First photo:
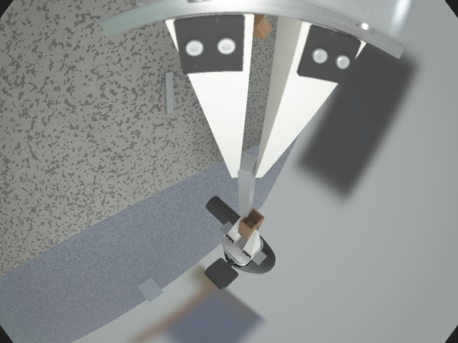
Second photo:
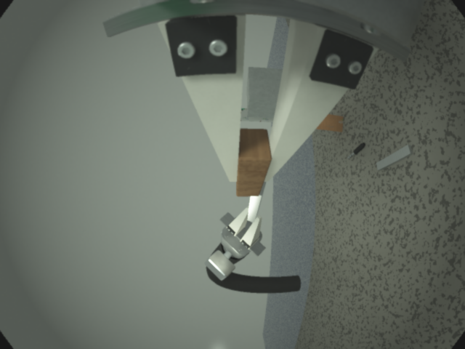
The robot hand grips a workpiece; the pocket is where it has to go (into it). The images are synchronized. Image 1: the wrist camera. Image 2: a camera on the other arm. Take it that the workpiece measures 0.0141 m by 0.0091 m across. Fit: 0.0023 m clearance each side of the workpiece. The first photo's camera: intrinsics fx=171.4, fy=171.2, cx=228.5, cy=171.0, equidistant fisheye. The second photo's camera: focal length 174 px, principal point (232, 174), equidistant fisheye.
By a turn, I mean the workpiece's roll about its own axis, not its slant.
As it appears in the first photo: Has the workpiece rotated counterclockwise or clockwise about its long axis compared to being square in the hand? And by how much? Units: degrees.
clockwise, 24°

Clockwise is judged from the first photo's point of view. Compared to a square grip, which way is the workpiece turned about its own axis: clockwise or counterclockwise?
clockwise

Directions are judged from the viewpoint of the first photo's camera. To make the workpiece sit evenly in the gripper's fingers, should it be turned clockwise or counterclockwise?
counterclockwise

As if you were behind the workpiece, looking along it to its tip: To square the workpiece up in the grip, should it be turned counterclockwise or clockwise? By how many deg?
counterclockwise, 24°
